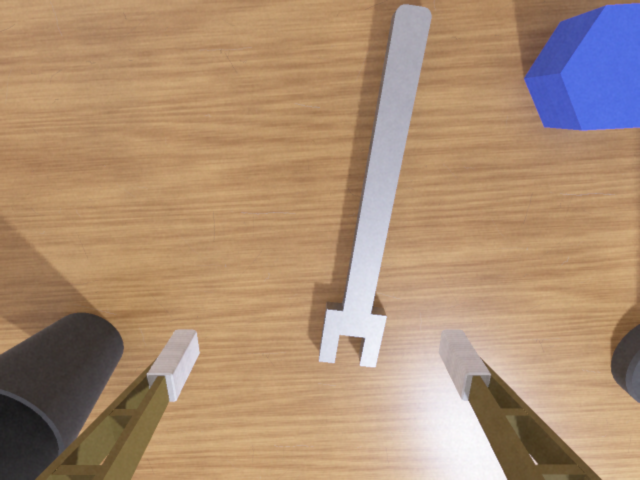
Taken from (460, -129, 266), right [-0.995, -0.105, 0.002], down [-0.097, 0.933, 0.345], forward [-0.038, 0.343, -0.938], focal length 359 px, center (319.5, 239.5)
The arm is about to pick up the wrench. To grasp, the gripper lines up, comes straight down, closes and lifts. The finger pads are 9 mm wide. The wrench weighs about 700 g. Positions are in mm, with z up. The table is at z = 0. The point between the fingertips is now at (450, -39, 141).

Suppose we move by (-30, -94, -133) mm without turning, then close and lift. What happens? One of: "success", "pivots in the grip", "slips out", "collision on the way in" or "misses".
pivots in the grip
